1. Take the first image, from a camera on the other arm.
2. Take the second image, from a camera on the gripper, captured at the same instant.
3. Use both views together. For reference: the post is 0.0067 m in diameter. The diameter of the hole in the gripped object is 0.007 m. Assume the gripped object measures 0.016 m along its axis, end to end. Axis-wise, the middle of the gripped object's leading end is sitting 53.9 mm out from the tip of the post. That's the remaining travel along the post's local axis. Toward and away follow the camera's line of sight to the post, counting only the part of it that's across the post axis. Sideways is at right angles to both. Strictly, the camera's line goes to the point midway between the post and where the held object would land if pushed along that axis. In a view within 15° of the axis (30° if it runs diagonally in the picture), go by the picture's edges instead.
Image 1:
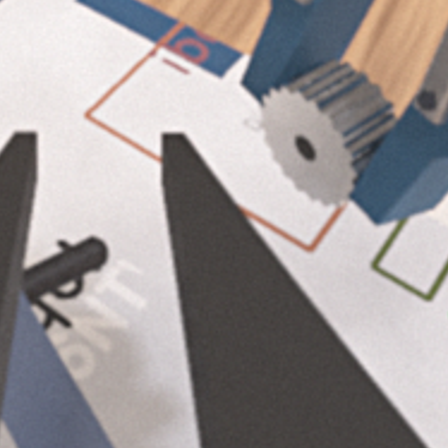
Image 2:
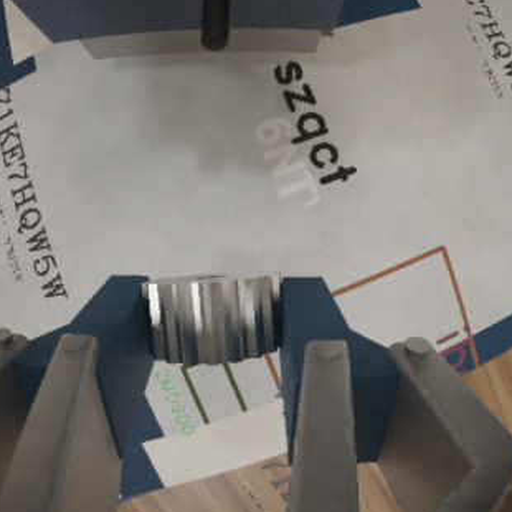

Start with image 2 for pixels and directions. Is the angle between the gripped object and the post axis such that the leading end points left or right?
left
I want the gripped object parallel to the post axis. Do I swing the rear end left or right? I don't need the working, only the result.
left
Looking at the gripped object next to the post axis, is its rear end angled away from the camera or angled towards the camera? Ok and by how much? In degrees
1° towards
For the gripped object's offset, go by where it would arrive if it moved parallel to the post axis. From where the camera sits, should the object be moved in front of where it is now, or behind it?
in front
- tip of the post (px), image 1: (104, 246)
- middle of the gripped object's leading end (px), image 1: (305, 148)
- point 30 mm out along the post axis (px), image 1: (221, 187)
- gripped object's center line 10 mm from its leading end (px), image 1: (336, 129)
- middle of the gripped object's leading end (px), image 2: (210, 277)
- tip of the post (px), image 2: (214, 47)
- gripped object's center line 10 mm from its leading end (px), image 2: (214, 321)
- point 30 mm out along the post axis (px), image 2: (211, 169)
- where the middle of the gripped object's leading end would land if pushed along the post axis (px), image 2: (215, 50)
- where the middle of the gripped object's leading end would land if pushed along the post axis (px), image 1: (104, 250)
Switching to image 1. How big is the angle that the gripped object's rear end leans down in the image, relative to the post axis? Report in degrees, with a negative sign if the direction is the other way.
-4
